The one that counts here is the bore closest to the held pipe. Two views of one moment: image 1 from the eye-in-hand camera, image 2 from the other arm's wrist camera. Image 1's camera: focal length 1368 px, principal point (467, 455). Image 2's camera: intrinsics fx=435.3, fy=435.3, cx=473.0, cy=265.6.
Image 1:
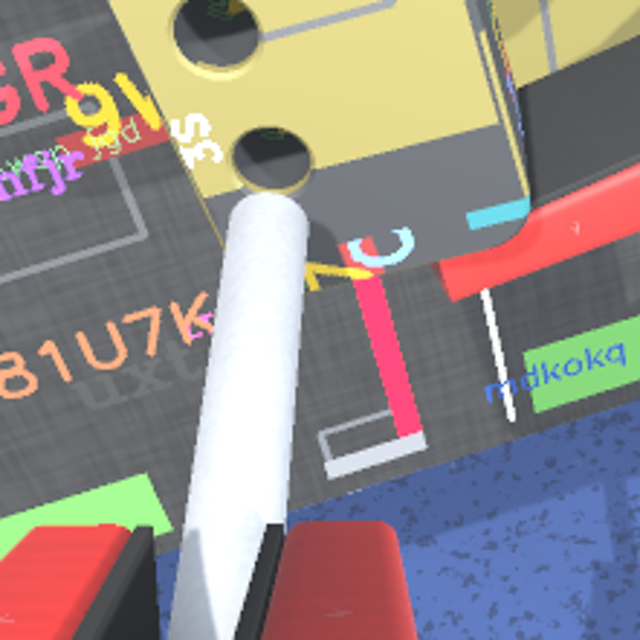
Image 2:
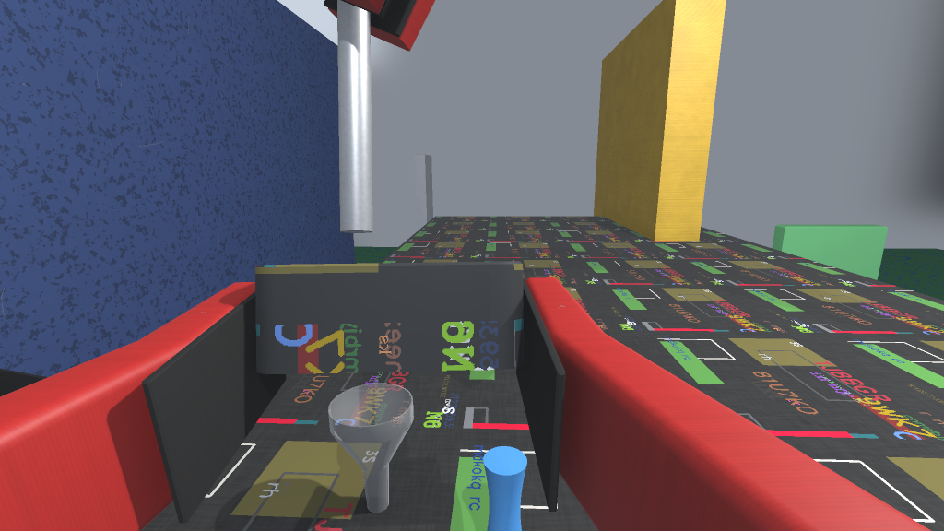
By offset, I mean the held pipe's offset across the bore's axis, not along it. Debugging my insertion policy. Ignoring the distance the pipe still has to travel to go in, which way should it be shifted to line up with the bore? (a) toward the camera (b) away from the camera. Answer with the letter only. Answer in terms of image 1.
a
